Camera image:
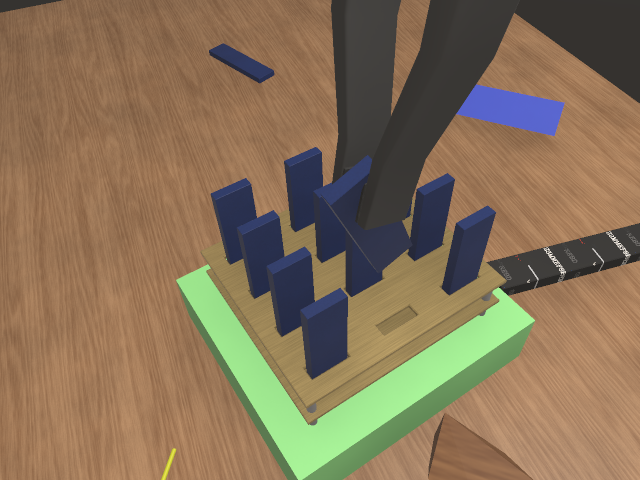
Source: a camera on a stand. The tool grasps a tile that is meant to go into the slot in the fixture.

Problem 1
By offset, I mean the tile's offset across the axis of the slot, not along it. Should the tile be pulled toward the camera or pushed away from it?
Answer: pulled
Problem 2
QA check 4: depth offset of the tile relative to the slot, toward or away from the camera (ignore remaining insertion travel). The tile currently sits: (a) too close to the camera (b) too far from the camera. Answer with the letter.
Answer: b
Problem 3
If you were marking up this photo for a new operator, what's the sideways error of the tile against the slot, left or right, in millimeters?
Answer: Left, 6 mm
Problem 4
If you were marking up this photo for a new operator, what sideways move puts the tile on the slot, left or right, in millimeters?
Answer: Right, 6 mm
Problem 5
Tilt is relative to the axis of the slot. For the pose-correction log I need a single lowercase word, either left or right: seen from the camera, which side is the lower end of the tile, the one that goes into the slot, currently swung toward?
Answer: right
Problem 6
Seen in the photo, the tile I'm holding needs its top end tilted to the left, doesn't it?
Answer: No
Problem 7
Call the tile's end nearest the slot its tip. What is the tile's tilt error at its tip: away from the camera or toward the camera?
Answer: The tip is off by 24° away from the camera.
